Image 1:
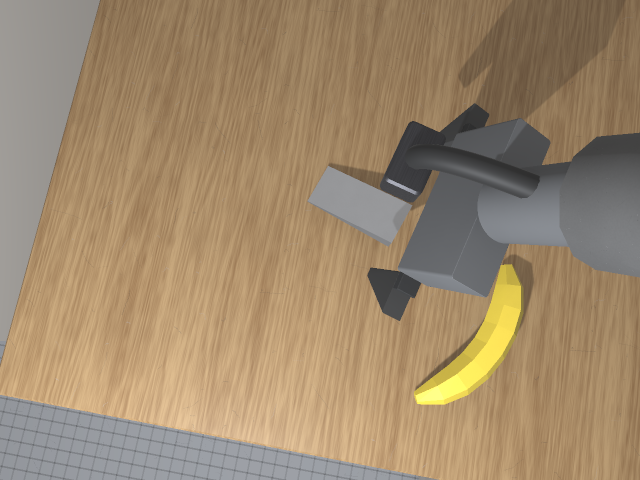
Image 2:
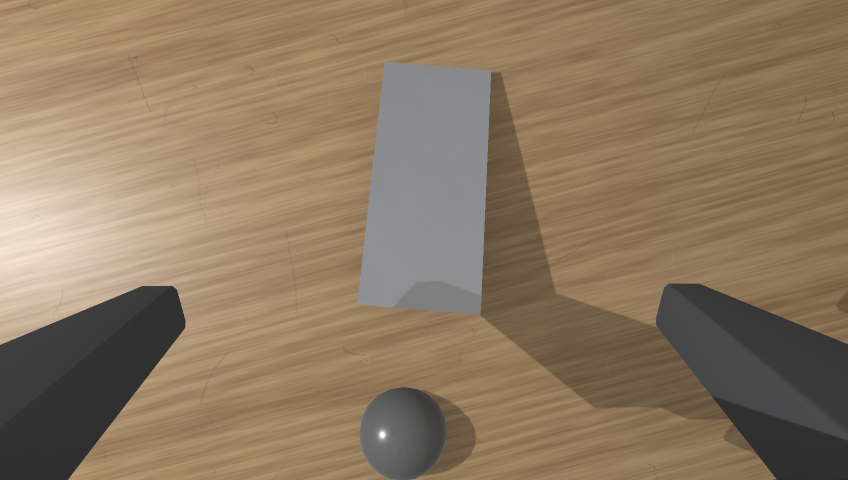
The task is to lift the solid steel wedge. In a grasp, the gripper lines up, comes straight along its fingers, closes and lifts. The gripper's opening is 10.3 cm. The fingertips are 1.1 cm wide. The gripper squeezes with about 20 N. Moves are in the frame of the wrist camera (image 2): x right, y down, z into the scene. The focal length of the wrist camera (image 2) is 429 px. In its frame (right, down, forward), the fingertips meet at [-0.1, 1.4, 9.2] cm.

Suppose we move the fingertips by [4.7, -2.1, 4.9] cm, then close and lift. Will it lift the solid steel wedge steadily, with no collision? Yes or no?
No

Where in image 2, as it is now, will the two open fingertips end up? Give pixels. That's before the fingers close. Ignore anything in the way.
[407, 220] and [718, 219]

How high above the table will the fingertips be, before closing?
1.1 cm

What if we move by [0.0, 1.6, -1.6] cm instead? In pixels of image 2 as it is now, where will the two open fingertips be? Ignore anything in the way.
[132, 408] and [707, 405]

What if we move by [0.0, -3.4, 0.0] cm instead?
[181, 149] and [659, 148]

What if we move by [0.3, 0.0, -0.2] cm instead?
[189, 307] and [677, 305]

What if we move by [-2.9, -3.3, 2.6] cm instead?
[130, 171] and [503, 170]
